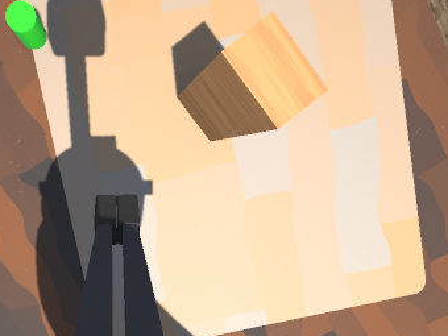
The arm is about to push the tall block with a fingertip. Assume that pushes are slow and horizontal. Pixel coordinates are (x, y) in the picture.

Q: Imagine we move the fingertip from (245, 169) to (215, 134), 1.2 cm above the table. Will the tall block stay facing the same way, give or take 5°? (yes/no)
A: no
